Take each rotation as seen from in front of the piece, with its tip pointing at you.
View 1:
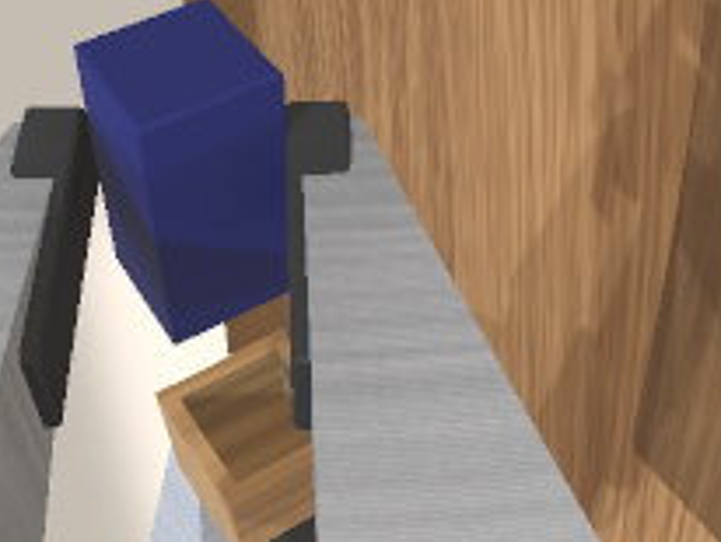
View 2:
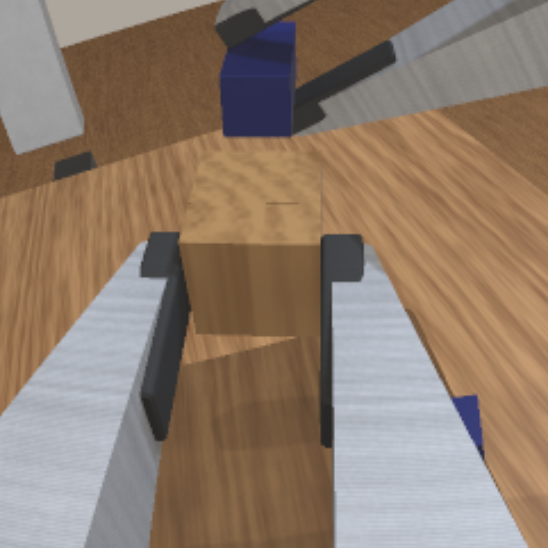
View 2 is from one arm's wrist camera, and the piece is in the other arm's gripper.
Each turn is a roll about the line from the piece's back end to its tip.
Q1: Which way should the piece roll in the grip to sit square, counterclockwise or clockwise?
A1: counterclockwise
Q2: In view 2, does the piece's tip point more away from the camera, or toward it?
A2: toward
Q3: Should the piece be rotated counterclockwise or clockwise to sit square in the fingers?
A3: counterclockwise
